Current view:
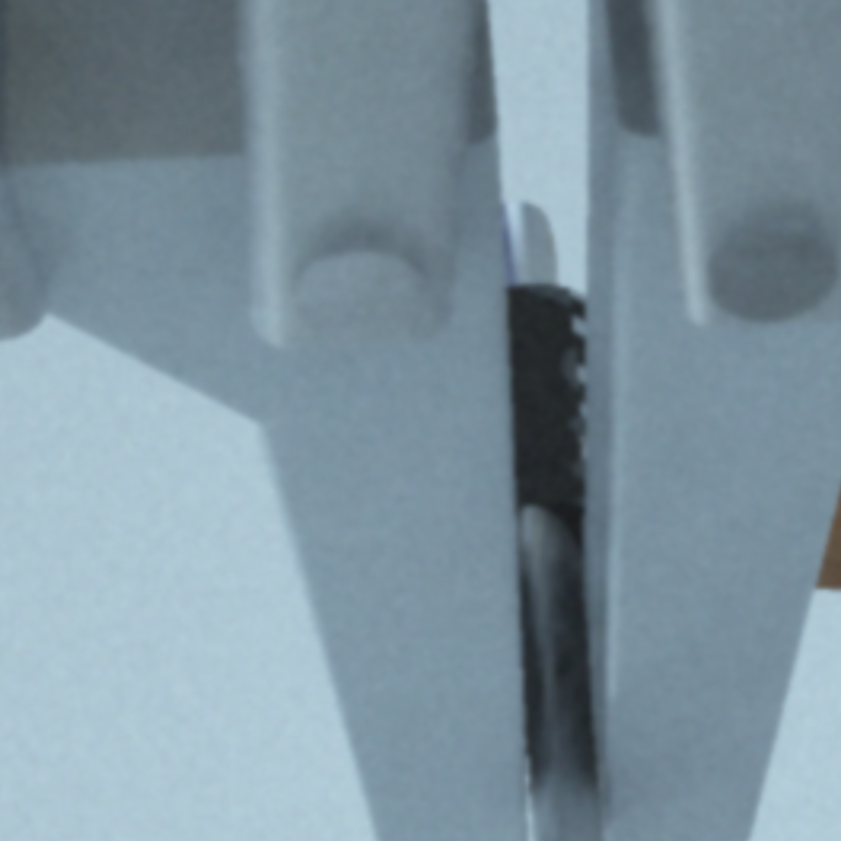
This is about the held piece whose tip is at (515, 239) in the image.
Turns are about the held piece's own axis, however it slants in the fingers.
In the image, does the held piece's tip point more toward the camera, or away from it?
away
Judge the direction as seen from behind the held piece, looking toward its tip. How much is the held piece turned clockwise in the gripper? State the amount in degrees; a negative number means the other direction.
-8
